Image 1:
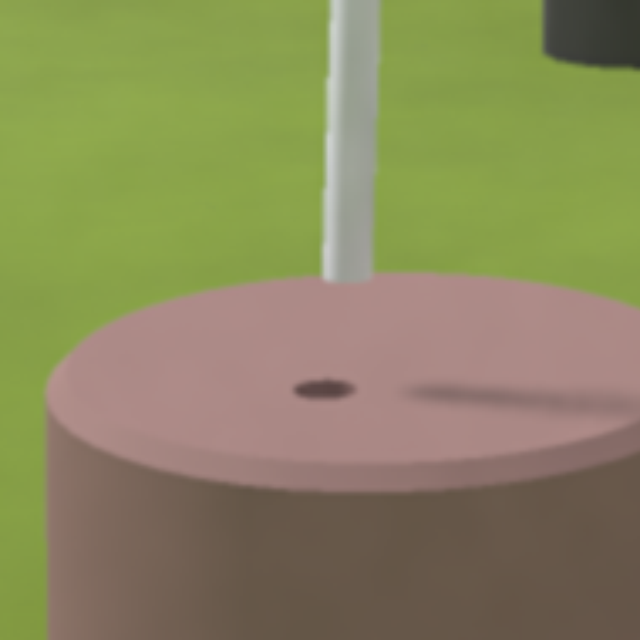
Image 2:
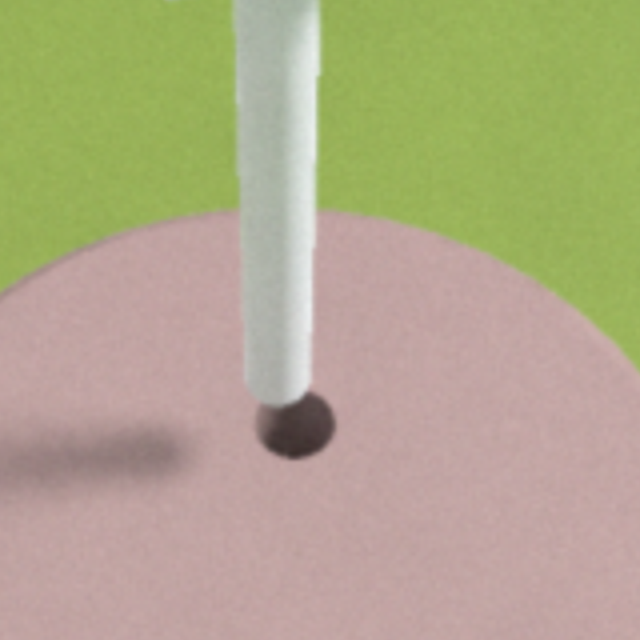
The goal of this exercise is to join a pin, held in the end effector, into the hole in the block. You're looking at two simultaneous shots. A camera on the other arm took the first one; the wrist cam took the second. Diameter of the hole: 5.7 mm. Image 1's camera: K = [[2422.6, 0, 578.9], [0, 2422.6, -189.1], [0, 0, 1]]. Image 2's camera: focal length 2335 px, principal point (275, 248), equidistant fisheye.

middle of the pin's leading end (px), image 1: (347, 277)
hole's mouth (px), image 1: (325, 389)
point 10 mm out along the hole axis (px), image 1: (325, 277)
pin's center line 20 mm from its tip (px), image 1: (354, 51)
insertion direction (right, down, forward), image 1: [-0.01, 1.00, 0.07]
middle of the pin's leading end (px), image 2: (277, 376)
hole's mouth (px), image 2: (294, 423)
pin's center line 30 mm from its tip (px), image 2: (276, 118)
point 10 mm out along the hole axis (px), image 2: (295, 346)
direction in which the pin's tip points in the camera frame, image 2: [0.00, 0.51, 0.86]
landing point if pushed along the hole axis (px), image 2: (277, 449)
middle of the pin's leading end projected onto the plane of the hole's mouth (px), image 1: (346, 384)
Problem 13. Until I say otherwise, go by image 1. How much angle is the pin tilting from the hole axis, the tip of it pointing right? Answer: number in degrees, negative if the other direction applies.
-1.5
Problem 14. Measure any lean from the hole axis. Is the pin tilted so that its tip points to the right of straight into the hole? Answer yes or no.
no
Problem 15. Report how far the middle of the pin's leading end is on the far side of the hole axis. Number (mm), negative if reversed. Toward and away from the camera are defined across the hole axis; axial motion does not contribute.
1.4
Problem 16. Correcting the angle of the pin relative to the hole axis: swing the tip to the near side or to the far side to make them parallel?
far side
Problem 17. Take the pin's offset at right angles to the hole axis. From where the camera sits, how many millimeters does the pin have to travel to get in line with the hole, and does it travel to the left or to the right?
1.9 mm, to the left
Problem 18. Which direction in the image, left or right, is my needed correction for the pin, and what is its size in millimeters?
Left, 1.9 mm
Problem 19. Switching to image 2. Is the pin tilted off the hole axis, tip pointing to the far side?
yes
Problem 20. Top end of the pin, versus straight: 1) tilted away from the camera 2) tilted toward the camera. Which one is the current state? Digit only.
2
